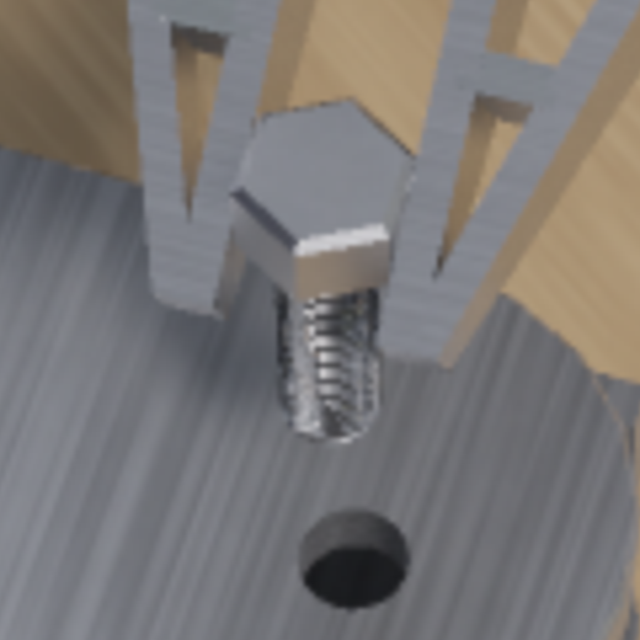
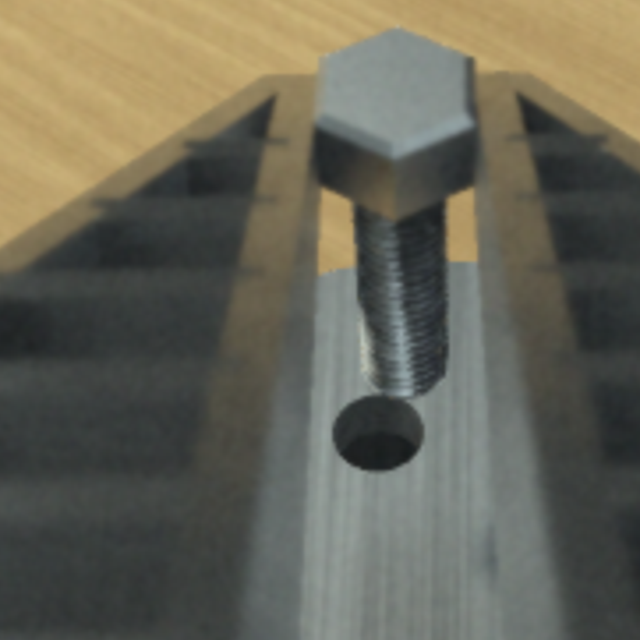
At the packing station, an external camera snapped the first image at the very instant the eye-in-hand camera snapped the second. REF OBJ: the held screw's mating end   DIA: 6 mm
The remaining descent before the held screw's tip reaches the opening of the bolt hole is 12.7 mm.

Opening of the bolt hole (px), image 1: (353, 559)
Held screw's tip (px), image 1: (330, 402)
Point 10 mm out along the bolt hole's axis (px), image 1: (349, 482)
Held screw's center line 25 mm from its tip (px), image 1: (324, 191)
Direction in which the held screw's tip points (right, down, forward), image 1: [-0.02, 0.44, 0.90]
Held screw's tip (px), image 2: (405, 365)
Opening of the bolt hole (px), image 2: (378, 432)
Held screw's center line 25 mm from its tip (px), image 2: (396, 111)
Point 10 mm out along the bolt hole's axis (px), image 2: (375, 349)
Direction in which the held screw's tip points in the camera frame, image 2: [-0.01, 0.73, 0.68]
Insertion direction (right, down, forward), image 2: [-0.01, 0.73, 0.68]
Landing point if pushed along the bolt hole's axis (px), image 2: (407, 471)
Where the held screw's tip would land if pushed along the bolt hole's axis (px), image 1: (335, 502)
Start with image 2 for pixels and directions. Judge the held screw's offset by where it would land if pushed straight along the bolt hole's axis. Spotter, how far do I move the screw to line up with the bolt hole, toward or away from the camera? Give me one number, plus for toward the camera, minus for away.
-3.5 mm
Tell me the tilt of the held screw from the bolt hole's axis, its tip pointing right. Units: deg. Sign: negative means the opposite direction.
0
